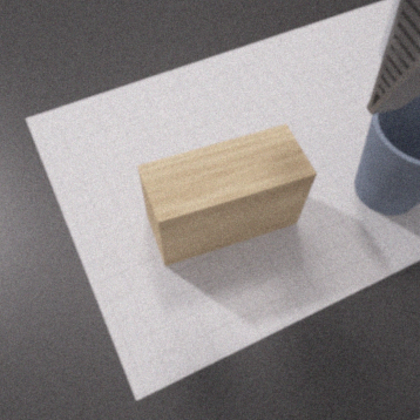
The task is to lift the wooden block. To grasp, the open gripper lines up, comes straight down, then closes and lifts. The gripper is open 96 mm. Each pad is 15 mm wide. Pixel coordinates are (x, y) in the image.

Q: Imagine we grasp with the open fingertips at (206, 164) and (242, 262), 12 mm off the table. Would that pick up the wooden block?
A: Yes.
